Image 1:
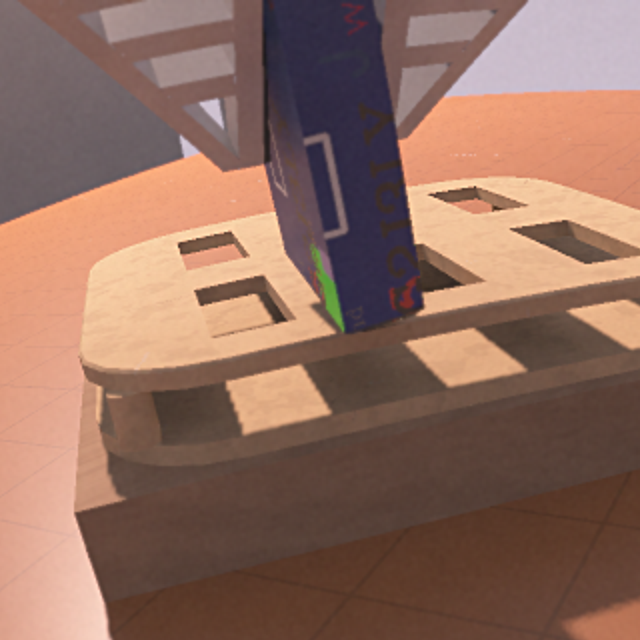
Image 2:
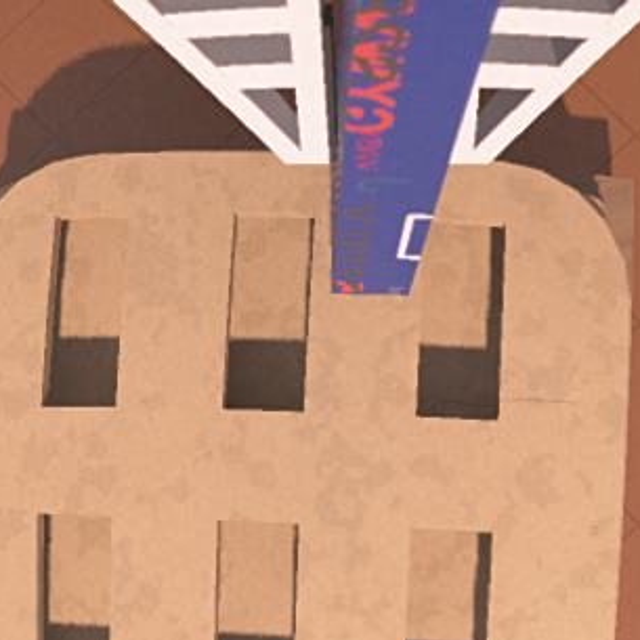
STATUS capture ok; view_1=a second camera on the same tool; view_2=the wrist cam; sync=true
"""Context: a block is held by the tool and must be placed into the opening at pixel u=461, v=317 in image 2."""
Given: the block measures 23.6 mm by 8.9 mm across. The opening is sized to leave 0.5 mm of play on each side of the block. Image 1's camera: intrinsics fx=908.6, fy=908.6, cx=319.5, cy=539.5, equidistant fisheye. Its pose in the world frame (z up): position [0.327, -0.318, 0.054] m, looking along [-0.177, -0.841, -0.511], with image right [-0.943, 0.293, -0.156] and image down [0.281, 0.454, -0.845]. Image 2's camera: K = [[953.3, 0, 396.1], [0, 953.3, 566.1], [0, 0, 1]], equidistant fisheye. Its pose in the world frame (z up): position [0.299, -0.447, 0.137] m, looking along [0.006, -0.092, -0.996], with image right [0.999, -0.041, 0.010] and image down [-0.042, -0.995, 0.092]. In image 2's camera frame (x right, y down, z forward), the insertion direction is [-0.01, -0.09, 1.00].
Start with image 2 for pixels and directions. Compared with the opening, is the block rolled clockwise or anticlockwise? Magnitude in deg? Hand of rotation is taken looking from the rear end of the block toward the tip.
3° anticlockwise

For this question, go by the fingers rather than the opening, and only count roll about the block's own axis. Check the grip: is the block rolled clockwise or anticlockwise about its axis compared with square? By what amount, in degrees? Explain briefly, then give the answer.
Across its tip, its midline runs from [338, 205] to [398, 207]
Square in the fingers, that would run from [338, 205] to [398, 207]
So it's rolled about 0°
=> 0°

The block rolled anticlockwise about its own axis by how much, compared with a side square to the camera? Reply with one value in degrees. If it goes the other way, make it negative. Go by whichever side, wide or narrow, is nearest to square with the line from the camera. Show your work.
Across its tip, its midline runs from [338, 205] to [398, 207]
Square to the camera, that would run from [339, 202] to [398, 211]
So it's rolled about 8° anticlockwise
=> 8

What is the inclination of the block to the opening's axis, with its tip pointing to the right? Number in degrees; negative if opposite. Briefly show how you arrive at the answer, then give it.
Tip at [369, 206]
30 mm back along its center line: [392, 63]
If it were straight, that would be at [362, 113]
The difference has a component of 29.5 px to the right
At about 11.25 px/mm, that's 29.5 / 11.25 = 2.6 mm
Its rear end leans asin(2.6 / 30) = 5° that way, so its tip points to the left
=> -5

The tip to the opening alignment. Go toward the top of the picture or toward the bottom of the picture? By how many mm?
13.1 mm down

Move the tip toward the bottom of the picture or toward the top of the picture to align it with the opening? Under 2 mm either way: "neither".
Down

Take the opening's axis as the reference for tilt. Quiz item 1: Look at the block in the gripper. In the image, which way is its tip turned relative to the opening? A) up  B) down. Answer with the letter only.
B

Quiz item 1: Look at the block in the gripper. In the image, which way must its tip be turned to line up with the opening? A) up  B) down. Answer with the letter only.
A
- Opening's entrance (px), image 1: [240, 303]
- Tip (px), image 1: [350, 284]
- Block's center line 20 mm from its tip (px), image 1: [316, 119]
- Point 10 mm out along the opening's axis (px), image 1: [225, 227]
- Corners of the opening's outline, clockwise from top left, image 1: [193, 290], [263, 274], [297, 319], [211, 338]
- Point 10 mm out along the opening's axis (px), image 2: [468, 302]
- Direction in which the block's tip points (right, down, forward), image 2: [-0.10, 0.09, 0.99]
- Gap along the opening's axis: 2.8 mm
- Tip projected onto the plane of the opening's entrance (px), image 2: [369, 212]
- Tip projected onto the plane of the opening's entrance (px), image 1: [354, 307]

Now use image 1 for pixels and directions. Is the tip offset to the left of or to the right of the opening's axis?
Right

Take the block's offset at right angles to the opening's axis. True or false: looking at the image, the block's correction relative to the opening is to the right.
False
